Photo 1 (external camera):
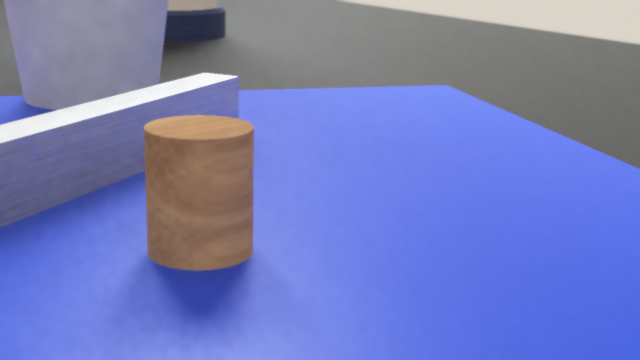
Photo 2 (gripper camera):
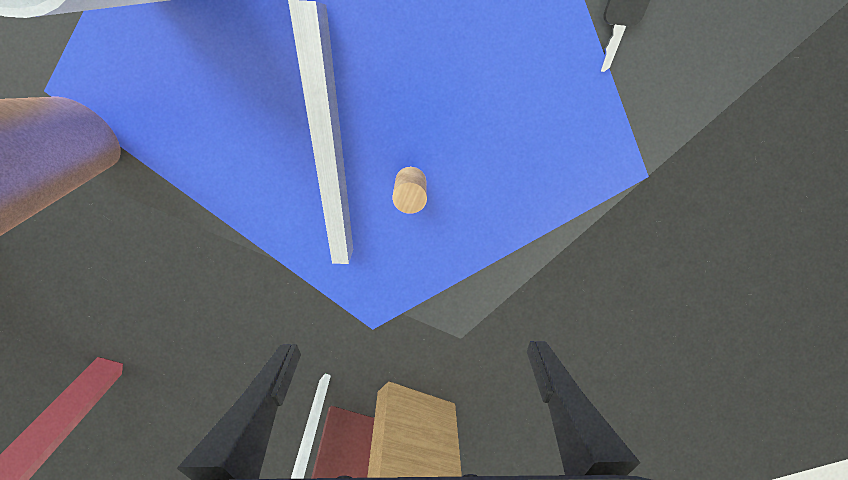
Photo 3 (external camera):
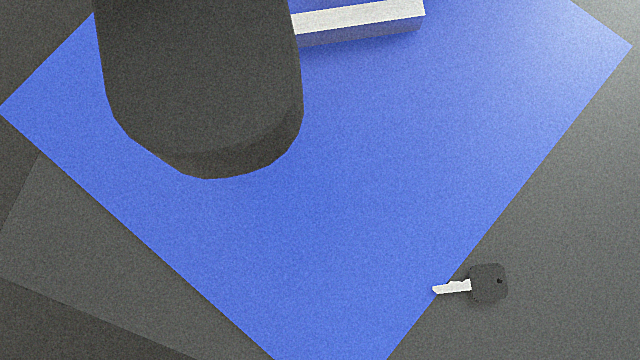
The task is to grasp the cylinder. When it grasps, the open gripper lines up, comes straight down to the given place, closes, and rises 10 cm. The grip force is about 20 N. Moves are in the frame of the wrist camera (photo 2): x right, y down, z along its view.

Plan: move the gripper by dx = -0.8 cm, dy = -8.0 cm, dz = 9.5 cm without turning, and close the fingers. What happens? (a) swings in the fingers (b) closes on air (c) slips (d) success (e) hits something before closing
b
